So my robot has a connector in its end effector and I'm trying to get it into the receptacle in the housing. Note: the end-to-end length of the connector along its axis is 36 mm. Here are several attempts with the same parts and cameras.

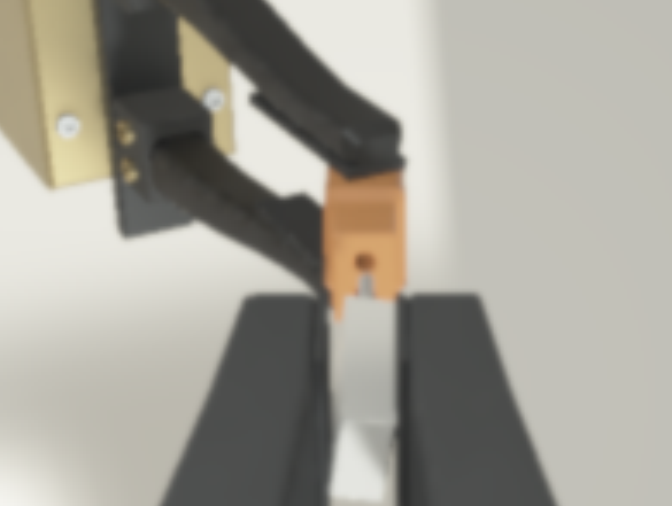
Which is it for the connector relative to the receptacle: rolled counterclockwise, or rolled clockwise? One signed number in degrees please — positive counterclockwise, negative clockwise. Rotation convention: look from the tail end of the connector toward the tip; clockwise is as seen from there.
-9

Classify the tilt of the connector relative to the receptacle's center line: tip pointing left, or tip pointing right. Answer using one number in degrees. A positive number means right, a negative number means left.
0

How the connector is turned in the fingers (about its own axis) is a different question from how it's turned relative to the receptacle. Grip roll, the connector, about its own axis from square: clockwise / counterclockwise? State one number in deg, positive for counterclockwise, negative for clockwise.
-9

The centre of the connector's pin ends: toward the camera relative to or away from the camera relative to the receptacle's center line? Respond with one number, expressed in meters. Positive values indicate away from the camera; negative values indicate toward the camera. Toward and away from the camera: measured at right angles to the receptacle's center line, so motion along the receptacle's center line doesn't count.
-0.0013

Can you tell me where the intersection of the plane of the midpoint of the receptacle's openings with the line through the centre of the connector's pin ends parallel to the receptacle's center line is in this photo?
[364, 270]

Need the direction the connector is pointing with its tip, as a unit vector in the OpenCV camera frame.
[0.00, -0.56, 0.83]

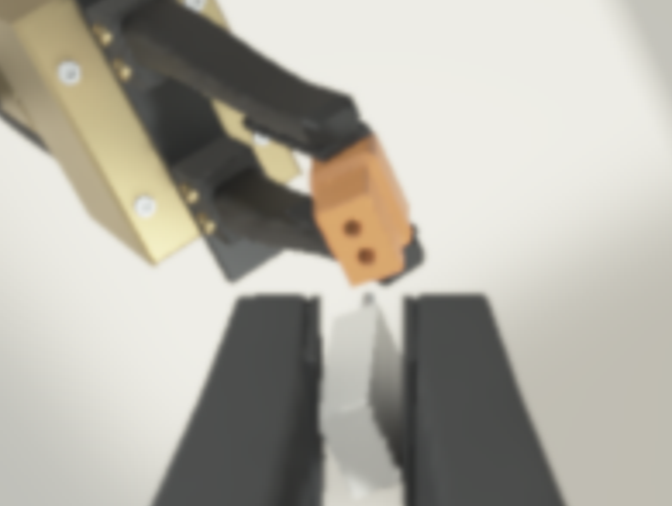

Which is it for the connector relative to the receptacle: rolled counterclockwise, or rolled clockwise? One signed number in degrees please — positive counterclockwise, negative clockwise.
-2

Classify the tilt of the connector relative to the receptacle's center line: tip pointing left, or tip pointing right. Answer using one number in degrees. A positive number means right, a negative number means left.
3

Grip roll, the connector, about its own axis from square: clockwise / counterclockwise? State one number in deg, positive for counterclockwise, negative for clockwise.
21

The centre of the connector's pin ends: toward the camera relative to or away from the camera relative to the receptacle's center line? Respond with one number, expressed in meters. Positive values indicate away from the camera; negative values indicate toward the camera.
-0.0026

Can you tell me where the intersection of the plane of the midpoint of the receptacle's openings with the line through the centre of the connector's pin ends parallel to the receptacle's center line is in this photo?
[375, 227]

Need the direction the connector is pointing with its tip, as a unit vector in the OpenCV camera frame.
[0.05, -0.47, 0.88]

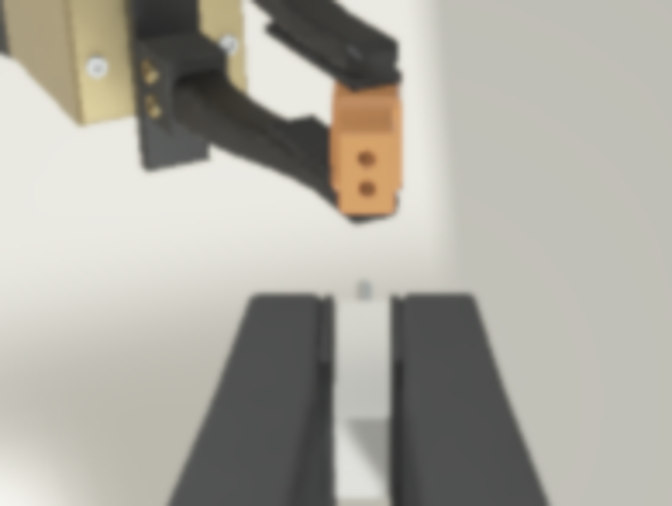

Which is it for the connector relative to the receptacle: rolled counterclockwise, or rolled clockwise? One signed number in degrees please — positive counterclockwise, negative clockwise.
0

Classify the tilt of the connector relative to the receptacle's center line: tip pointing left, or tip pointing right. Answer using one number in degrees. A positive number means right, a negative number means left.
0

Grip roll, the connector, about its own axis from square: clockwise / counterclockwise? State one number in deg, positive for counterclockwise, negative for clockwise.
0

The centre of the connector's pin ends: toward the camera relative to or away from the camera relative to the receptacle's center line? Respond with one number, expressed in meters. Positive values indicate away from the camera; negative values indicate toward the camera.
0.0000

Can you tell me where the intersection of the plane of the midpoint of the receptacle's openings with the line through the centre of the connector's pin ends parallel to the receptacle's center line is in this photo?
[366, 174]

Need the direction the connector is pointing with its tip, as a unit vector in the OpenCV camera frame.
[0.00, -0.53, 0.85]

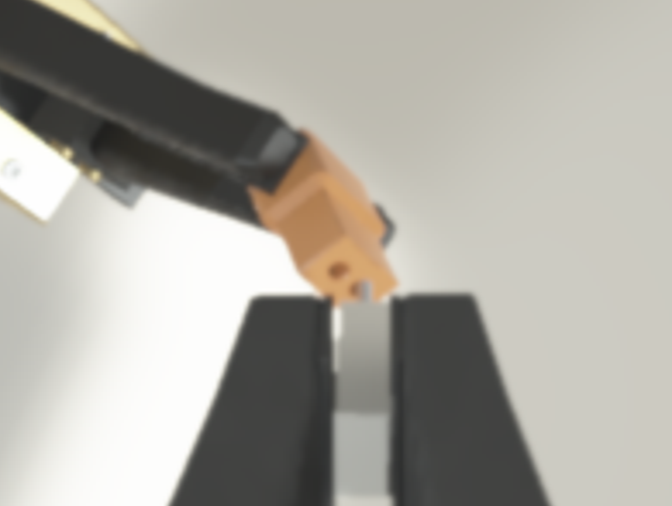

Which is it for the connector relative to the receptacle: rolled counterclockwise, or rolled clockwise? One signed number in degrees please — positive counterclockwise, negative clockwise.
-39

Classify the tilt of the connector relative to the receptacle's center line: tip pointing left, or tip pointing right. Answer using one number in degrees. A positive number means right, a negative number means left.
12

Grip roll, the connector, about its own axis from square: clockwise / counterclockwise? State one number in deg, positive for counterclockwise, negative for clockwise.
-1

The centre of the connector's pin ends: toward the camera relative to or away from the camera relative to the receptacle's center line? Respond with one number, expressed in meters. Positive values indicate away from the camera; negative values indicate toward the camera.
-0.0013

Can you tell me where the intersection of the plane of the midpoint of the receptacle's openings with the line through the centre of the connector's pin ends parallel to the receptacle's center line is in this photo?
[350, 272]

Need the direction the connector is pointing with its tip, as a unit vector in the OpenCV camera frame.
[0.00, -0.53, 0.85]
